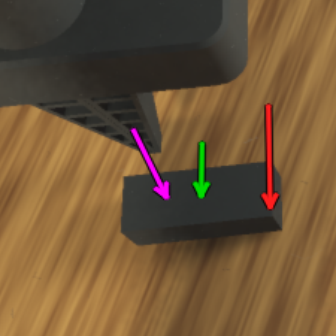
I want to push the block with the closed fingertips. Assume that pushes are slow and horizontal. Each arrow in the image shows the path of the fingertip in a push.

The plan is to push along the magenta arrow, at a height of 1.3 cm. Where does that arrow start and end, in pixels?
From (133, 130) to (166, 196)

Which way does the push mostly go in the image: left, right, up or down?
down

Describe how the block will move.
It slides, and turns counterclockwise by about 20° (seen from above).
